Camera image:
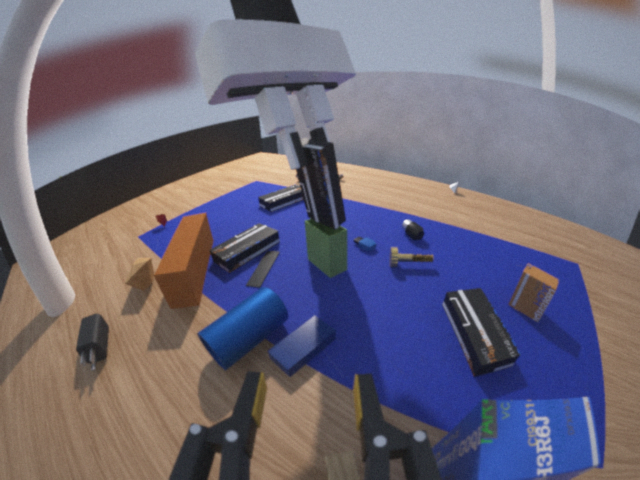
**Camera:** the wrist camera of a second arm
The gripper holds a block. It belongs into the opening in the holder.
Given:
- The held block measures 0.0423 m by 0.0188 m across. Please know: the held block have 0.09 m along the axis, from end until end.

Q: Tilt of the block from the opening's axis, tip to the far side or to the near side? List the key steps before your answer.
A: If it were straight, the block would be seen about 63° from end-on
It's seen about 55° from end-on
Its tail end leans 63 - 55 = 8° to the near side, so its tip points to the far side
Answer: far side
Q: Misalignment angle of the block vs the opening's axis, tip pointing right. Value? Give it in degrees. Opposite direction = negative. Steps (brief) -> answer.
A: Tip at [326, 219]
50 mm back along its center line: [318, 179]
If it were straight, that would be at [324, 176]
The difference has a component of 6.7 px left
At about 0.98 px/mm, that's 6.7 / 0.98 = 6.8 mm
Its tail end leans asin(6.8 / 50) = 8° that way, so its tip points right
Answer: 8
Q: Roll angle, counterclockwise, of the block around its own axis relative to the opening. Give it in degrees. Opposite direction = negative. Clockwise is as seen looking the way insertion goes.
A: 8
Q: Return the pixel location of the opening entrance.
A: [325, 224]
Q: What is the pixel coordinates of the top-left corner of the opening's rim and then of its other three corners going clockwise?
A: [306, 220], [321, 215], [345, 229], [329, 235]
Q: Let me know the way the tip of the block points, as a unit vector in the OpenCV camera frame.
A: [0.17, 0.76, 0.63]
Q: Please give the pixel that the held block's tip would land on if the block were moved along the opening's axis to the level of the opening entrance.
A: [326, 223]
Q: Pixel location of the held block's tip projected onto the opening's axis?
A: [324, 219]
